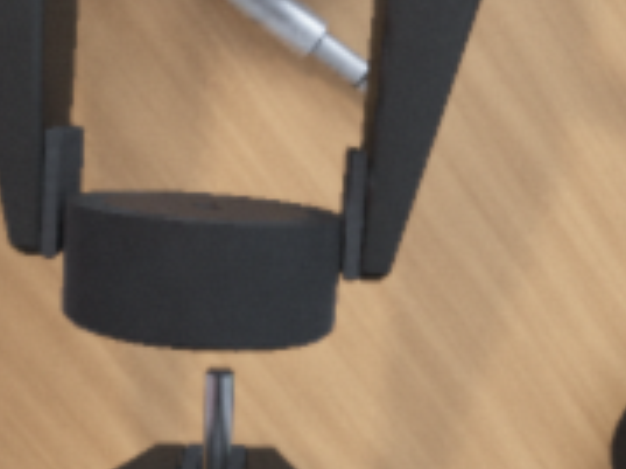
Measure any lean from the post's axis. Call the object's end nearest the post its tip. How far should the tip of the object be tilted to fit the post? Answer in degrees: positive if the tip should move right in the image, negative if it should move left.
+2°
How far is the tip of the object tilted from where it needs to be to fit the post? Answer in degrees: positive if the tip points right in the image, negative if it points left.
-2°
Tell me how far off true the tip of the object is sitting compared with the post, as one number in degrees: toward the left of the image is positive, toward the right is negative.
2°
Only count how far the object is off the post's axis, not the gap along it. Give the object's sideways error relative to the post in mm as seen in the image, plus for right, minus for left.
-3.0 mm
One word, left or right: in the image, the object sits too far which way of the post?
left
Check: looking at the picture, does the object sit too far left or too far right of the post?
Too far left
